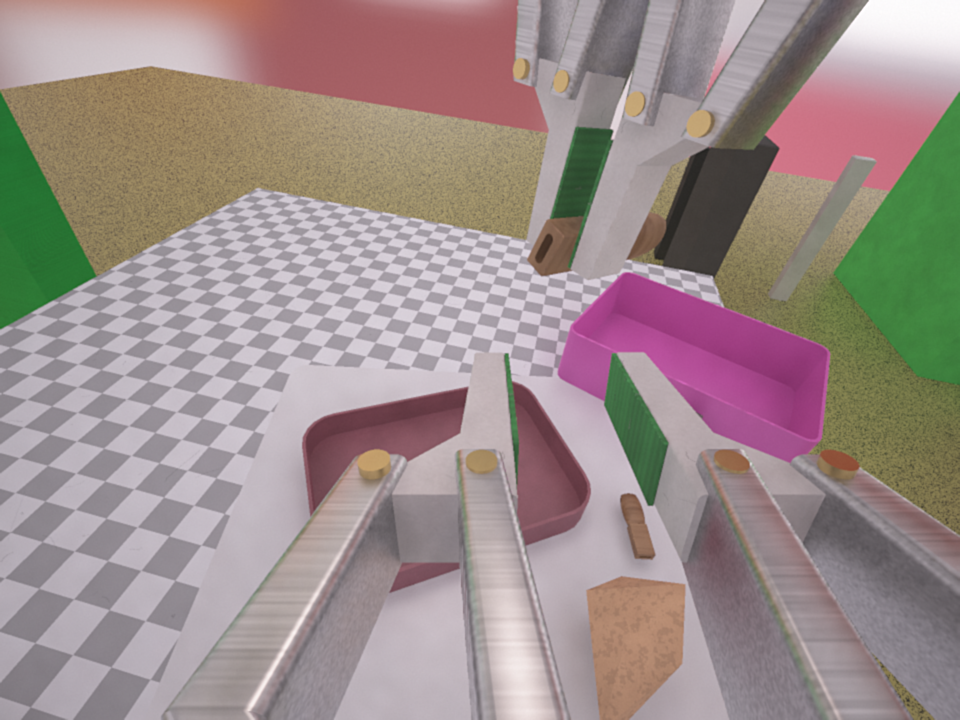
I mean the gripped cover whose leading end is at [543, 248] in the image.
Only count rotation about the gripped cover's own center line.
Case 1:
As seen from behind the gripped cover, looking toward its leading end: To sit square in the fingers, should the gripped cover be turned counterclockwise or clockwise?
Clockwise

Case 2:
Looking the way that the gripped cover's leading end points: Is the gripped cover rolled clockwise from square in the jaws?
No

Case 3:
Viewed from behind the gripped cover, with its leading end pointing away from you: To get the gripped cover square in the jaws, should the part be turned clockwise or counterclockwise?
Clockwise

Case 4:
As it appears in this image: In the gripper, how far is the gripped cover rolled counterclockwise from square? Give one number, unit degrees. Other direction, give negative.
-14
